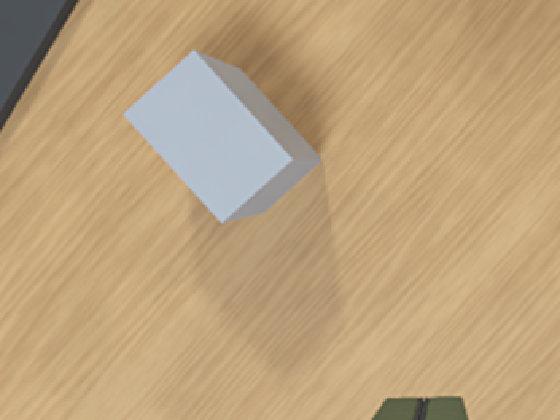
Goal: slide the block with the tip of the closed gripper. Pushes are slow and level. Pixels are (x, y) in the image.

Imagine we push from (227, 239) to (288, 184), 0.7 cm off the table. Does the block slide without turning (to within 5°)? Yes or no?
No
